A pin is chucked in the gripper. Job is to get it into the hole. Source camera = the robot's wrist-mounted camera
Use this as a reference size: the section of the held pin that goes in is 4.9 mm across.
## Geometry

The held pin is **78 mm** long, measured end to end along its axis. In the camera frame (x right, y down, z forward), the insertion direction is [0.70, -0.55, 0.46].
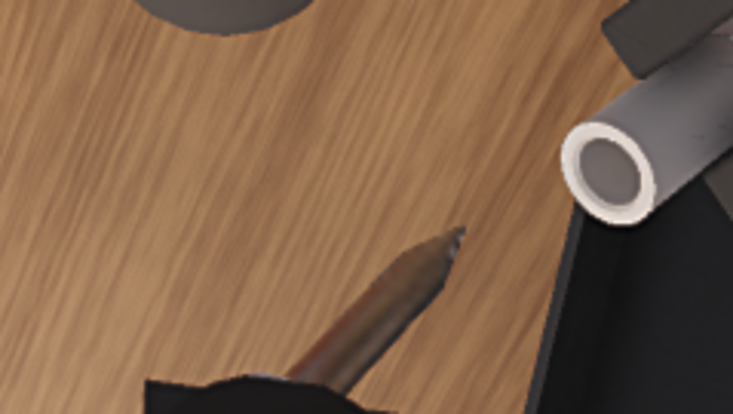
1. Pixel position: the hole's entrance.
(607, 174)

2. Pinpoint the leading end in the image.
(462, 228)

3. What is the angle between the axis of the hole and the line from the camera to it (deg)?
46.9 degrees

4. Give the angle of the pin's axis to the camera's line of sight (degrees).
45.6 degrees

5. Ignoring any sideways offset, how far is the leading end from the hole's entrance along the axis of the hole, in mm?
19.2 mm

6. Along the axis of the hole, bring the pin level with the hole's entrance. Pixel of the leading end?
(593, 129)

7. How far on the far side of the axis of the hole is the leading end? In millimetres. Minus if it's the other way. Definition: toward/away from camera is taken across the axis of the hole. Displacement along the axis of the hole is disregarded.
-2.1

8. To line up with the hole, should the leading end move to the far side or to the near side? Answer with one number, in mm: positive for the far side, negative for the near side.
2.1

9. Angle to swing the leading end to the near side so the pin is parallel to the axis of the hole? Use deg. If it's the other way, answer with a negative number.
6.7

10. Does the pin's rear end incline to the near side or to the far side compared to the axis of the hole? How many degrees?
Near side, 6.7 degrees

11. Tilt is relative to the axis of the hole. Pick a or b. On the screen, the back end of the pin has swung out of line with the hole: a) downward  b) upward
a

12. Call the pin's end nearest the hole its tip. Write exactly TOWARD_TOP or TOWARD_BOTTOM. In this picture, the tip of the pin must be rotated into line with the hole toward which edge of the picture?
TOWARD_BOTTOM

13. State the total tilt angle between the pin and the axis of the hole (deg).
10.0 degrees
